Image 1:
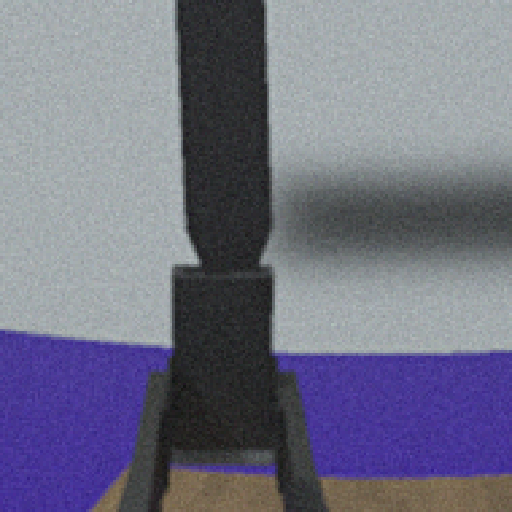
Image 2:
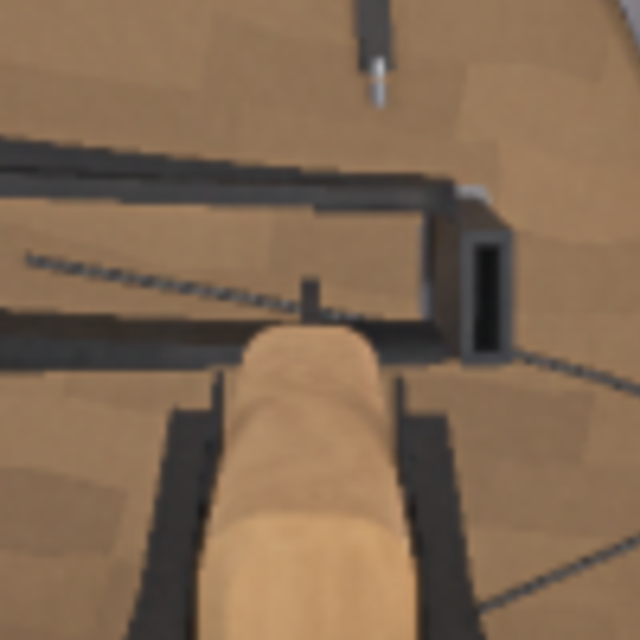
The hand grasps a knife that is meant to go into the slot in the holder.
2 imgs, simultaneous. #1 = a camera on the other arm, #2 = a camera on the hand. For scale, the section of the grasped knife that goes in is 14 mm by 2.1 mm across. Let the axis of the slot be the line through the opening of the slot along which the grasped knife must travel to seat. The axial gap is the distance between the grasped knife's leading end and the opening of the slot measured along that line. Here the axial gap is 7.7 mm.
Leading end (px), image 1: (230, 273)
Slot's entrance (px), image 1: (222, 270)
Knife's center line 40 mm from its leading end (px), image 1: (221, 28)
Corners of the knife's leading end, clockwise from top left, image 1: (204, 272), (256, 270), (256, 273), (204, 275)
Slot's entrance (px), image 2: (487, 299)
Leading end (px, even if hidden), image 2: (309, 320)
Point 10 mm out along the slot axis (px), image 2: (497, 312)
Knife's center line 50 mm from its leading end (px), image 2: (309, 387)
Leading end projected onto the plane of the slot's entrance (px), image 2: (307, 309)
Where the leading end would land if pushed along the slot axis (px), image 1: (230, 316)
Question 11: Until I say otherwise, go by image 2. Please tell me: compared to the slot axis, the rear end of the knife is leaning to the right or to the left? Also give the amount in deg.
Left, 2.6°
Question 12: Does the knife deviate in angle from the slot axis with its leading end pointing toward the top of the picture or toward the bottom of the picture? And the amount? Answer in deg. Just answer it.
Down, 2.2°
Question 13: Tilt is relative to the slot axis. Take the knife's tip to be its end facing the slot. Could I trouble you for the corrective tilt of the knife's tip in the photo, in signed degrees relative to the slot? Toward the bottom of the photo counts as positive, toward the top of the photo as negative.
-2.2°
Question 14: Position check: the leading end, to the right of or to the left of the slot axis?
Left
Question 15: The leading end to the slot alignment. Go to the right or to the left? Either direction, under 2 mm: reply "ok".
Right
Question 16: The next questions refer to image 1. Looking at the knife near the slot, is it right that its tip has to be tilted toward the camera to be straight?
Yes
